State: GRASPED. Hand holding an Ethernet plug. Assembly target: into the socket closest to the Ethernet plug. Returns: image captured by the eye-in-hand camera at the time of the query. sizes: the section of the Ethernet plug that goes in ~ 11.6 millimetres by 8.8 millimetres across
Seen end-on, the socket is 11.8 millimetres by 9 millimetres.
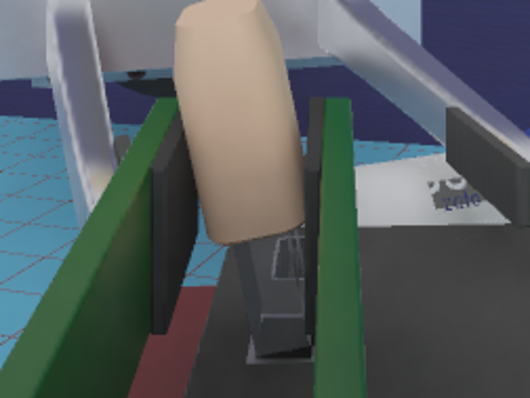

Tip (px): (285, 325)
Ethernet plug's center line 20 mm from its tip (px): (253, 173)
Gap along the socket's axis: 1 mm
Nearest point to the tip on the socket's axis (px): (285, 326)
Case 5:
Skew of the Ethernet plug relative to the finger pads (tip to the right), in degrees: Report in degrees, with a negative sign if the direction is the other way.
11
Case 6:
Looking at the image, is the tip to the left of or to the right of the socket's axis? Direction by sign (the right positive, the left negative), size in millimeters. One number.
0
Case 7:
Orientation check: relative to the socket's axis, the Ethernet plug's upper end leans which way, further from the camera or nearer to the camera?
Nearer
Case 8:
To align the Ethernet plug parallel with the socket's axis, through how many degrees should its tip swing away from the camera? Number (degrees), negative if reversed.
-7
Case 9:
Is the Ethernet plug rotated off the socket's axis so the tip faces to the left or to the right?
Right
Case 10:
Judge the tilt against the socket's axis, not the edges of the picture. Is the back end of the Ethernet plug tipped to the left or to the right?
left
